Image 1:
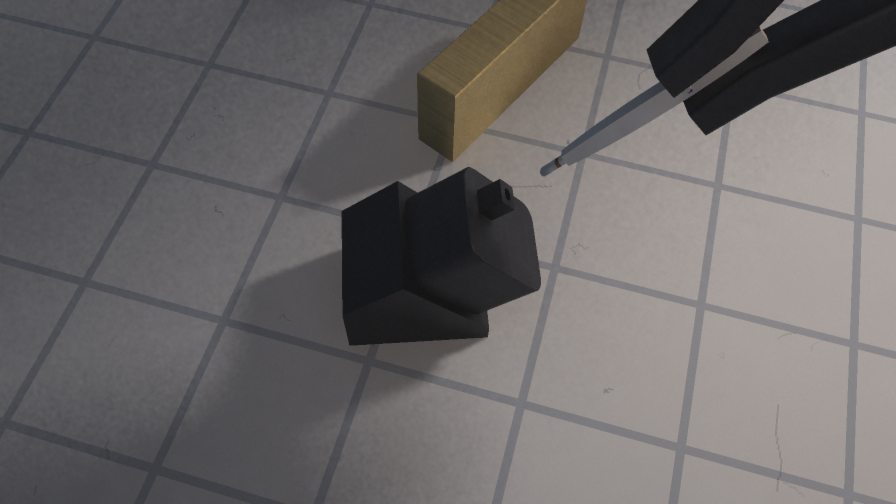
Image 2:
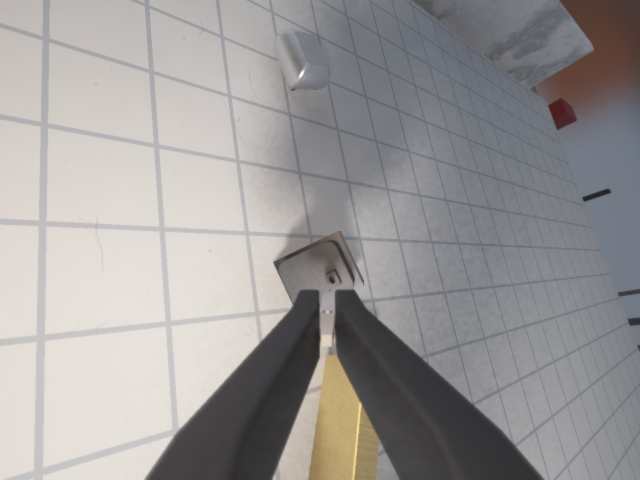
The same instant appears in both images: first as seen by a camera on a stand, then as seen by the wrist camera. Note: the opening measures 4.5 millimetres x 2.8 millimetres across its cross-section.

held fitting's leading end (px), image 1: (542, 172)
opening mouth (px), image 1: (507, 194)
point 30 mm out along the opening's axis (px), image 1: (590, 154)
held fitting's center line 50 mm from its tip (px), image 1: (684, 83)
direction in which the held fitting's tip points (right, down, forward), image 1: [-0.73, 0.45, 0.52]
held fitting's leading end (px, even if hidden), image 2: (328, 291)
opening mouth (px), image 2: (332, 280)
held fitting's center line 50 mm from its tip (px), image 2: (327, 319)
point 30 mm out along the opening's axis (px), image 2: (326, 288)
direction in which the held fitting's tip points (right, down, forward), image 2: [0.03, -0.11, 0.99]
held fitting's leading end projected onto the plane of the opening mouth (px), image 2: (331, 287)
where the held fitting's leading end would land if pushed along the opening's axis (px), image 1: (510, 187)

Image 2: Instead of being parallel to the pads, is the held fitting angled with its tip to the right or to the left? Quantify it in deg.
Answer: right, 2°

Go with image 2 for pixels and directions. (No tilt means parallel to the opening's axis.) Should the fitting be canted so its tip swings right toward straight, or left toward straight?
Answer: Right

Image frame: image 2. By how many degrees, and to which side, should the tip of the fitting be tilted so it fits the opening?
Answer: 5° to the right

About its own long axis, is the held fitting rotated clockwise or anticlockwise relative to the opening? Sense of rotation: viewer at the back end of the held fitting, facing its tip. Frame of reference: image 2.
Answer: clockwise

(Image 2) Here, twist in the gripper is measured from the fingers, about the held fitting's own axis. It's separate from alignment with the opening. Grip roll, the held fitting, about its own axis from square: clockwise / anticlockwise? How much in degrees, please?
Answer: Hard to tell from this view: probably between 28° clockwise and 3° anticlockwise. A closer look or another angle would help.

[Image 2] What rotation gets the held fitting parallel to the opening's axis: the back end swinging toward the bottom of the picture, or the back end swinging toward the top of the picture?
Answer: up

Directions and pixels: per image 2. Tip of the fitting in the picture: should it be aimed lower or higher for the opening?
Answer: lower

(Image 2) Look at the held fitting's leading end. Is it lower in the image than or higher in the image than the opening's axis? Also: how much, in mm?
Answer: lower, 4.4 mm

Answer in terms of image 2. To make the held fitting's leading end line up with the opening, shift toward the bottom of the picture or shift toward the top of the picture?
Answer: up

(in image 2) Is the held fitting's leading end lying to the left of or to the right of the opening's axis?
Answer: left

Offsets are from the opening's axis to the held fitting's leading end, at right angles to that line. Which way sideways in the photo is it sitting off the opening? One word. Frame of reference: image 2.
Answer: left

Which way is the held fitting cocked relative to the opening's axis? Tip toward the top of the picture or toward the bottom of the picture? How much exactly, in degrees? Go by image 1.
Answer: down, 6°

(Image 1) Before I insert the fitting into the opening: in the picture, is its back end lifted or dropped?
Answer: Lifted
